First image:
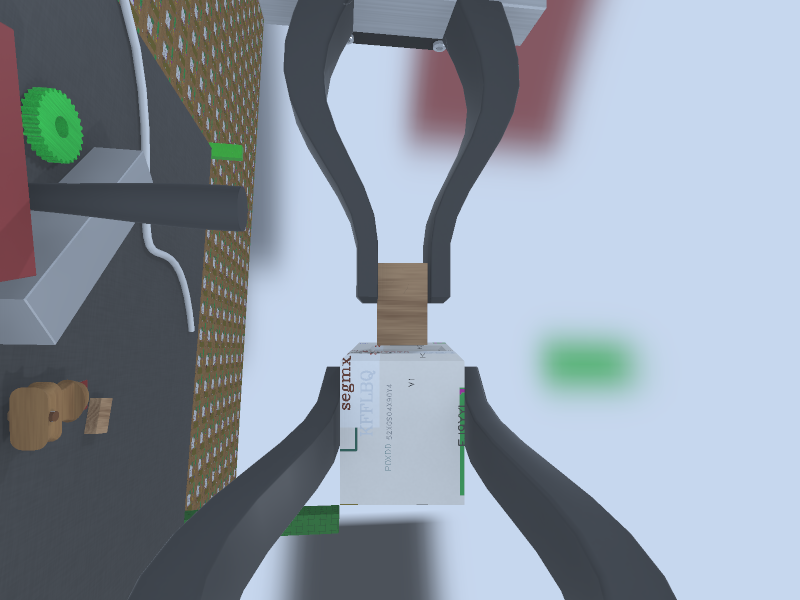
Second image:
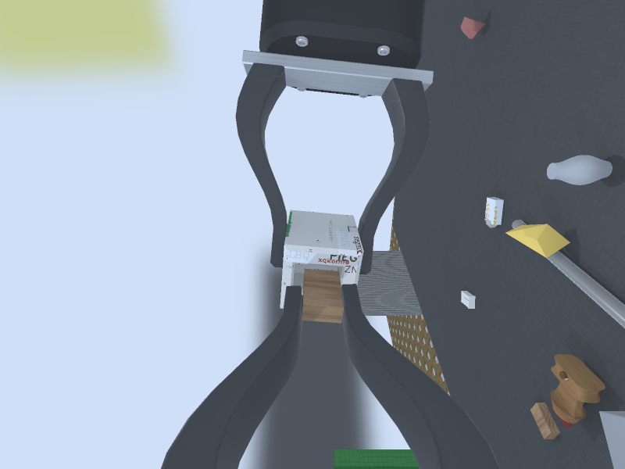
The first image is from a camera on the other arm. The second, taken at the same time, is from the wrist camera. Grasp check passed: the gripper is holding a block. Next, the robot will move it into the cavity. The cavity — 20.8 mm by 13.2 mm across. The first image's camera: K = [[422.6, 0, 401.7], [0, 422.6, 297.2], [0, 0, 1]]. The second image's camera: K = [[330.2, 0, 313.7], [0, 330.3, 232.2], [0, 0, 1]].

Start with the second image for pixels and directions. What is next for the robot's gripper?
It's lined up and straight, so slide it straight in.
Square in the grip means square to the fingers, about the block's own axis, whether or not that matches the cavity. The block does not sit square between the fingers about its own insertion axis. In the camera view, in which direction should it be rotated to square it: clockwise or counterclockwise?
Counterclockwise
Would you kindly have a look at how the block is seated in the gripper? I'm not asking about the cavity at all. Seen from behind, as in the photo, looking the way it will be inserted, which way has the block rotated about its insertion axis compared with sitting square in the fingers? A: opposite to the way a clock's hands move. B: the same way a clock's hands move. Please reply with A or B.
B
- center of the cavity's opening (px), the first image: (407, 348)
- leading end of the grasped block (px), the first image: (402, 344)
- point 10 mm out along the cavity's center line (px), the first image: (407, 316)
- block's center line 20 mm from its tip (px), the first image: (402, 279)
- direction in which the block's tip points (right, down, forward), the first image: [0.00, 1.00, -0.01]
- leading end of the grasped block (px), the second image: (321, 277)
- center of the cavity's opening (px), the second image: (317, 279)
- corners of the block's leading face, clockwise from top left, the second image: (304, 268), (339, 271), (337, 285), (303, 282)
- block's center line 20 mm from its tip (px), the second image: (322, 306)
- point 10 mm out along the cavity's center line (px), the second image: (317, 292)
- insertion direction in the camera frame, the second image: [0.00, -0.43, 0.90]
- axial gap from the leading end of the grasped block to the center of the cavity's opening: 1.5 mm
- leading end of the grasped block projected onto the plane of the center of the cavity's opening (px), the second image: (320, 275)
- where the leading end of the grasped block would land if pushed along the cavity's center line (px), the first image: (402, 349)
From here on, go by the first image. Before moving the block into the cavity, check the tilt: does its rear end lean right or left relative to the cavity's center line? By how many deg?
0°
